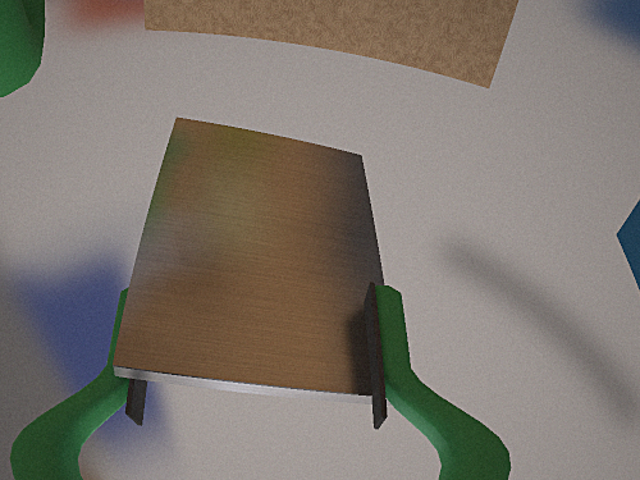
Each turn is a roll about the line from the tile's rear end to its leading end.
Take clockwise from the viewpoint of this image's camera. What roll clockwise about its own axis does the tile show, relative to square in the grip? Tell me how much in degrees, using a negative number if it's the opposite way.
15
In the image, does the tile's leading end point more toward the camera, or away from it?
away
